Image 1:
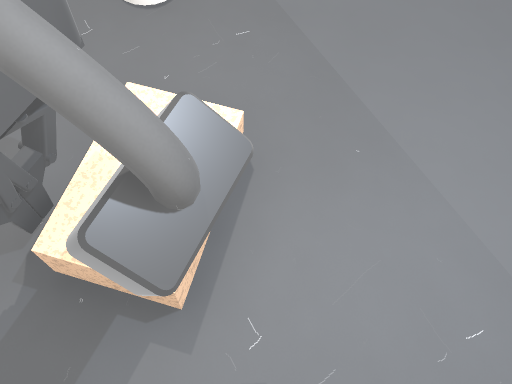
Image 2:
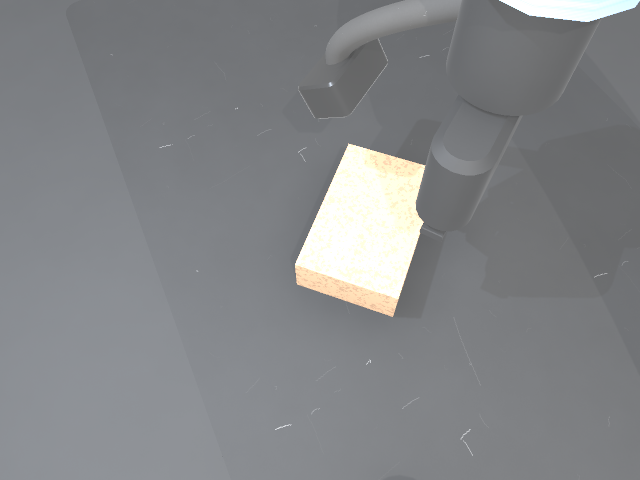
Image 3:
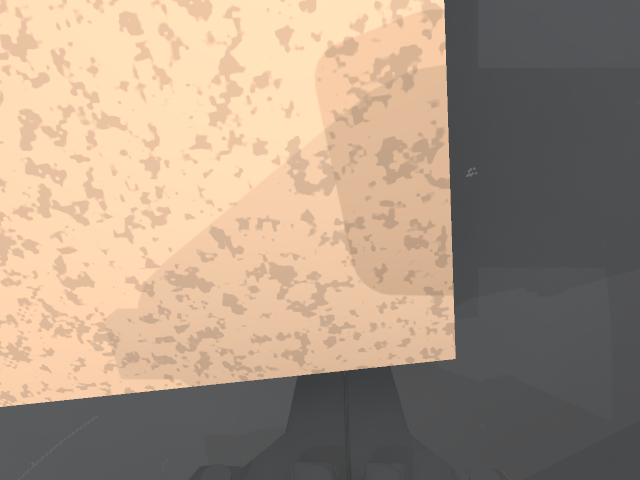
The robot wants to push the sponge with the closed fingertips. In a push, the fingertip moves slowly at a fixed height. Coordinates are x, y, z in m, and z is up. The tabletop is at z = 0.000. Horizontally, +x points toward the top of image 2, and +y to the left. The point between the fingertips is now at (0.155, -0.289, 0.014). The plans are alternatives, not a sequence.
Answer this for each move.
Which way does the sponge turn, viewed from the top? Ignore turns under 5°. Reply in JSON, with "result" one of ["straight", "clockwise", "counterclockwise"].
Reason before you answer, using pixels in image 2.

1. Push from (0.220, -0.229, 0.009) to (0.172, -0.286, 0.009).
Center of mass: (369, 226)
Path: (360, 142) to (443, 194)
Looking along the push, its line passes 0.057 m left of the center of mass.
Pushing on the left turns it clockwise.
Answer: {"result": "clockwise"}

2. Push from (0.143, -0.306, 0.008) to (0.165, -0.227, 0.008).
Center of mass: (369, 226)
Path: (477, 231) to (361, 204)
Looking along the push, its line passes 0.020 m right of the center of mass.
Pushing on the right turns it counterclockwise.
Answer: {"result": "counterclockwise"}

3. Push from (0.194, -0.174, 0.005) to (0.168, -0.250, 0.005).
Center of mass: (369, 226)
Path: (287, 174) to (393, 203)
Looking along the push, its line passes 0.029 m left of the center of mass.
Pushing on the left turns it clockwise.
Answer: {"result": "clockwise"}

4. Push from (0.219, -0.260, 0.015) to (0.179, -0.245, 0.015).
Center of mass: (369, 226)
Path: (403, 139) to (386, 182)
The line of the push goes through the center of mass.
That leaves almost no lever to turn it.
Answer: {"result": "straight"}

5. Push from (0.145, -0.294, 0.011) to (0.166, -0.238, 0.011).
Center of mass: (369, 226)
Path: (460, 226) to (376, 201)
Looking along the push, its line passes 0.023 m right of the center of mass.
Pushing on the right turns it counterclockwise.
Answer: {"result": "counterclockwise"}
